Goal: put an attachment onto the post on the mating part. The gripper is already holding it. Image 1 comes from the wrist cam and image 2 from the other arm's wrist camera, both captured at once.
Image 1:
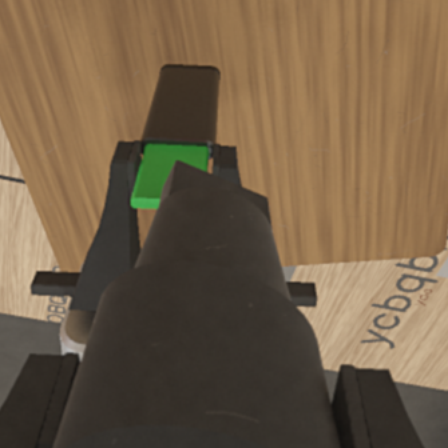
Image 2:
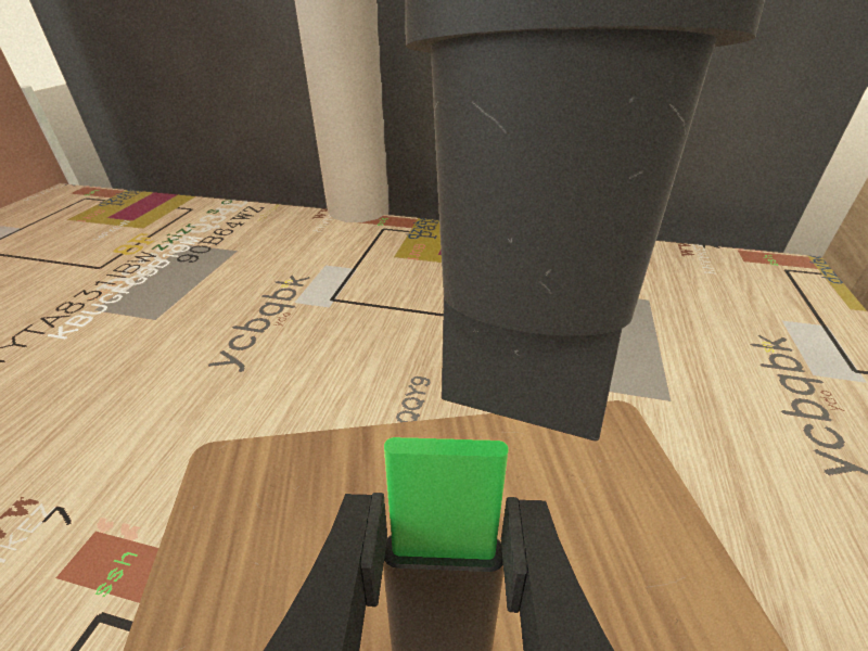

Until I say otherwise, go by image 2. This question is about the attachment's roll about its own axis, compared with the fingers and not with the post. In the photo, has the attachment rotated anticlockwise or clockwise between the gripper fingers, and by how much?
It has rotated 22.4° clockwise between the fingers.
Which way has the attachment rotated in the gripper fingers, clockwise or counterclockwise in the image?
Clockwise
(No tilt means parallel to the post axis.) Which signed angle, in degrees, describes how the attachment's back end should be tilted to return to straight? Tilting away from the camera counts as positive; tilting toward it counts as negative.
-7.3°
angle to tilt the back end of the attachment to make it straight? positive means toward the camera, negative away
+7.3°
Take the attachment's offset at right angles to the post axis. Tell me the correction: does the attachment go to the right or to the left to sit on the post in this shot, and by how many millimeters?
To the left, 13.2 millimeters
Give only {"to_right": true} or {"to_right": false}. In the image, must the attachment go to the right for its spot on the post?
{"to_right": false}
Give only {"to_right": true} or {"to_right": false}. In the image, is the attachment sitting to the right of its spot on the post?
{"to_right": true}
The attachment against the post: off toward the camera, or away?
away
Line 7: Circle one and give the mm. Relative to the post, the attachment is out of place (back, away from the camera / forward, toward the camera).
Back, away from the camera, 9.2 mm
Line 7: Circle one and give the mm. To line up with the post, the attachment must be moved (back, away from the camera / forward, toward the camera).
Forward, toward the camera, 9.2 mm
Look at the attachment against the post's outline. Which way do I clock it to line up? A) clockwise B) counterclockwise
B
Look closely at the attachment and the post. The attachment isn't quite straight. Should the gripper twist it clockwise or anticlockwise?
anticlockwise
